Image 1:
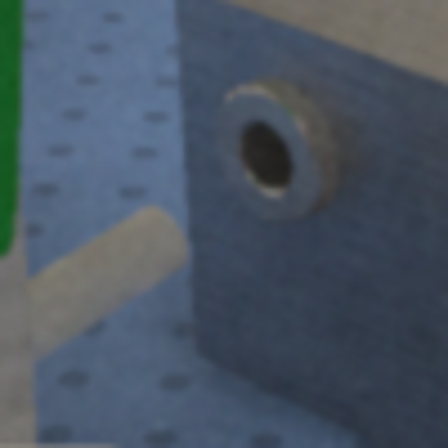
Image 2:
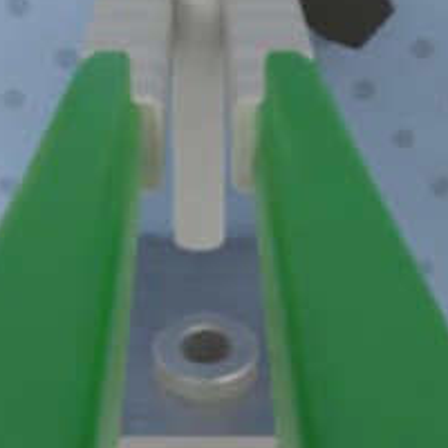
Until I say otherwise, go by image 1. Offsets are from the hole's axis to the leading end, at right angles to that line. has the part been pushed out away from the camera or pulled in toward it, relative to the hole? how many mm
pushed out away from the camera, 0.9 mm
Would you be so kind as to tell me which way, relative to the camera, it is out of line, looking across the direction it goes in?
Away from the camera
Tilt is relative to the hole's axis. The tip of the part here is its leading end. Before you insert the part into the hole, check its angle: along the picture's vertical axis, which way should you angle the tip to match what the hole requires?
Down
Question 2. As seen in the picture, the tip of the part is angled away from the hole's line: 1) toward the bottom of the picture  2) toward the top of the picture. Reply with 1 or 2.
2
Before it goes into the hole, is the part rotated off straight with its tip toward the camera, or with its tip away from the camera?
It's rotated with its tip toward the camera.
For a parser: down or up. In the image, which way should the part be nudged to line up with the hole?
up
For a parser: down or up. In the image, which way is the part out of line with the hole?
down
